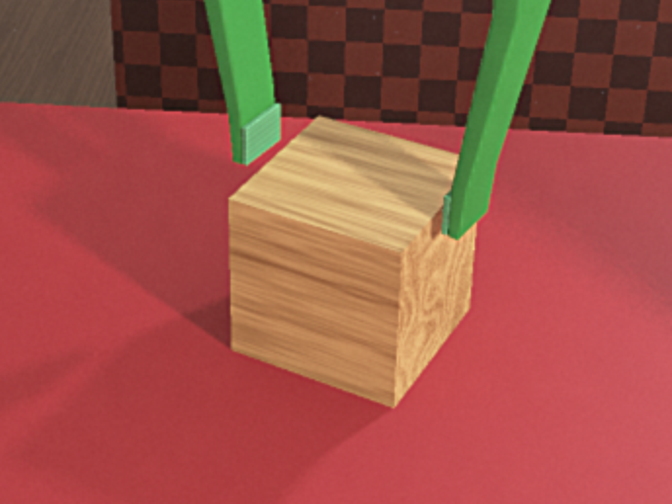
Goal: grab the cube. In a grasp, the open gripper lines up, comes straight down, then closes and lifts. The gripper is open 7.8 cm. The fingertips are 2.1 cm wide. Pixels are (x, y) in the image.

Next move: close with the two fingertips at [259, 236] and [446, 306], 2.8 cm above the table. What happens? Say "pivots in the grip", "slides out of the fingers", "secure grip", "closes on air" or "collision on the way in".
secure grip
